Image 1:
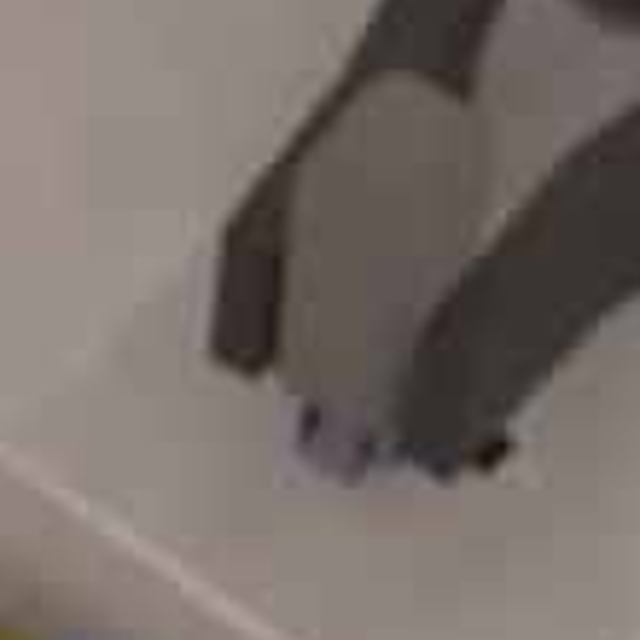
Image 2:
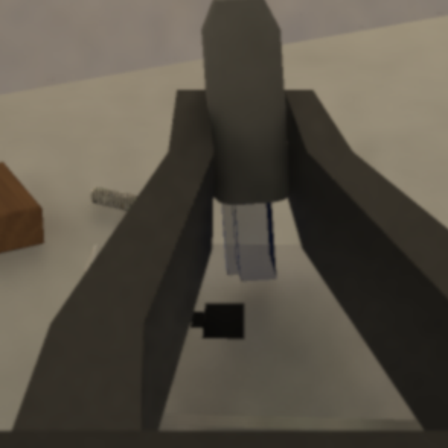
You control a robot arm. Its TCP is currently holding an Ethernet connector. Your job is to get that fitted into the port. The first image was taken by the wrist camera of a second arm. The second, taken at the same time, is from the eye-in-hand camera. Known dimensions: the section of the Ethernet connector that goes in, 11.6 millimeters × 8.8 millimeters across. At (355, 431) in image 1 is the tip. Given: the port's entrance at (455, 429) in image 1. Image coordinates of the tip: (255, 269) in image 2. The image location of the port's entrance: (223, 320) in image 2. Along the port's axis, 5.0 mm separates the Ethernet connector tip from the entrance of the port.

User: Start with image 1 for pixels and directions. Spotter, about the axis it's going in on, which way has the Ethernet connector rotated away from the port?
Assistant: Counterclockwise

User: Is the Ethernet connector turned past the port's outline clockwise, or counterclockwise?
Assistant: counterclockwise

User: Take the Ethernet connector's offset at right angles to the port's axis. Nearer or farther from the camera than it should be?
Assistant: nearer

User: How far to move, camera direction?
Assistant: 6.1 mm away from the camera.
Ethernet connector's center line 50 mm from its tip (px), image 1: (401, 141)

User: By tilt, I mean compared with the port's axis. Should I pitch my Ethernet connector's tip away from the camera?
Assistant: No.

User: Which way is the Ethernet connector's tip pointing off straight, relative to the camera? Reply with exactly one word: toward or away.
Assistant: away

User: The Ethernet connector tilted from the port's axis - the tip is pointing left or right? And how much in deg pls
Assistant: 0°
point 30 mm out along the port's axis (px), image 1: (496, 245)
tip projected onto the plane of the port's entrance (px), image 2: (256, 293)
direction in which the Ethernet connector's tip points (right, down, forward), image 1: [0.07, 0.48, 0.87]
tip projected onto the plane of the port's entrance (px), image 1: (350, 459)
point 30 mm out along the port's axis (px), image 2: (220, 162)
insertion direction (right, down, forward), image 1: [0.04, 0.57, 0.82]
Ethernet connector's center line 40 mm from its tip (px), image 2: (241, 60)
